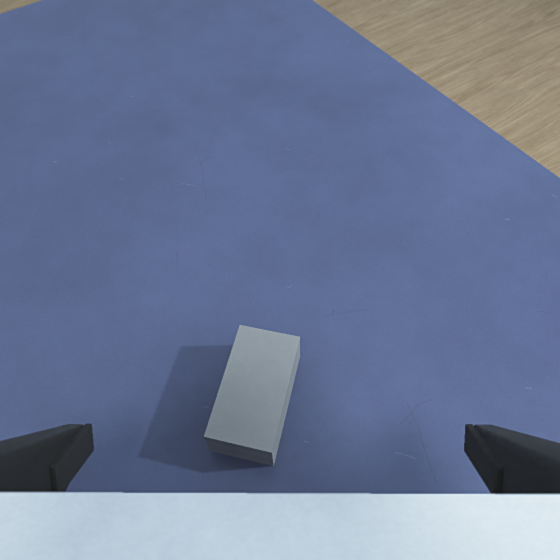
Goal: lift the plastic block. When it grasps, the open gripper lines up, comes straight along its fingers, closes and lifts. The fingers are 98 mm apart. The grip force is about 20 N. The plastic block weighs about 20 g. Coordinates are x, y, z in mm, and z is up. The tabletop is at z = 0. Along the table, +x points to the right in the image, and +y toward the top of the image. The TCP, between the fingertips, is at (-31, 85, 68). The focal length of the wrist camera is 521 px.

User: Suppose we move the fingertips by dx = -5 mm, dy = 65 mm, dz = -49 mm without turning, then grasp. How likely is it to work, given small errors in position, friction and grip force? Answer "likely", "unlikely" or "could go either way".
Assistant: unlikely
